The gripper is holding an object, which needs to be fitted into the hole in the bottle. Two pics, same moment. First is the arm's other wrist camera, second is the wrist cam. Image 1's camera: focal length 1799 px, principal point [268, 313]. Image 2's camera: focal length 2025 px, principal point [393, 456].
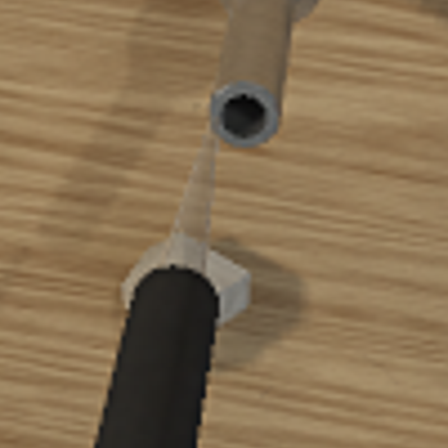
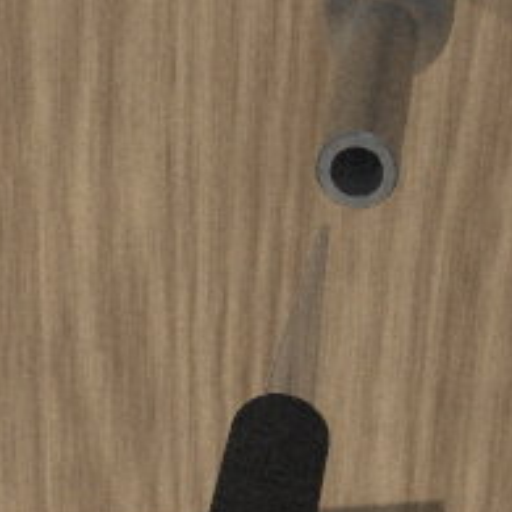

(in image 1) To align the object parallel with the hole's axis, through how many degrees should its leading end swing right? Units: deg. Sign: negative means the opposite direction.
0
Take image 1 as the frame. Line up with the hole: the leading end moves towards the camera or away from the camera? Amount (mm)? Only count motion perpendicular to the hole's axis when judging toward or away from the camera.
Away, 2 mm
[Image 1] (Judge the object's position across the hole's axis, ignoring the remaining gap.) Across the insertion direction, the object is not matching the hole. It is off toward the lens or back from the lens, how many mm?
Toward the lens, 2 mm.
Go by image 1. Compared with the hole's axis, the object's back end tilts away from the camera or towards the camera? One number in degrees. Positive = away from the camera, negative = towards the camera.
0
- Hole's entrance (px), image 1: [243, 116]
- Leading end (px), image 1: [214, 119]
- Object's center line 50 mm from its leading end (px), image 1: [166, 350]
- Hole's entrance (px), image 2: [356, 172]
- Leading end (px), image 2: [324, 228]
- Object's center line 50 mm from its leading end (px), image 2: [268, 489]
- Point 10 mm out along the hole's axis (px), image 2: [349, 211]
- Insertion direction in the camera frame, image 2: [0.06, -0.52, 0.85]
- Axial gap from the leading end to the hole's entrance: 8 mm
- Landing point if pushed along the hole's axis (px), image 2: [330, 198]
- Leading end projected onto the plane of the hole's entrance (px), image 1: [220, 92]
